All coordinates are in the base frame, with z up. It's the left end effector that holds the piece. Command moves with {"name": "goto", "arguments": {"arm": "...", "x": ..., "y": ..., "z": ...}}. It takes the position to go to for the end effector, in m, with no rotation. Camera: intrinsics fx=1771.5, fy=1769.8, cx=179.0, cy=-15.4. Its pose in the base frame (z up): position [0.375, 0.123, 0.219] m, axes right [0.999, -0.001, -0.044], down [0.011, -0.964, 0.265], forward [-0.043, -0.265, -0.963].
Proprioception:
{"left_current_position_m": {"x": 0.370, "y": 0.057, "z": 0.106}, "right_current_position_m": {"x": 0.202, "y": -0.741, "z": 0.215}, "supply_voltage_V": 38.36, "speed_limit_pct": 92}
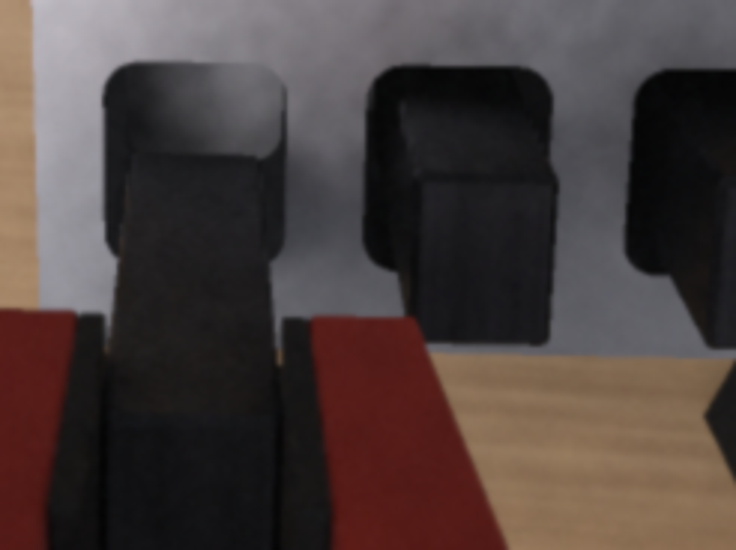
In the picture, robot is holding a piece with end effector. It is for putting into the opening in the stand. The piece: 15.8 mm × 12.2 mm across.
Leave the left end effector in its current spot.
{"name": "goto", "arguments": {"arm": "left", "x": 0.370, "y": 0.057, "z": 0.106}}
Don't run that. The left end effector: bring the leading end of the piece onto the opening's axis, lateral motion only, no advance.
{"name": "goto", "arguments": {"arm": "left", "x": 0.370, "y": 0.061, "z": 0.106}}
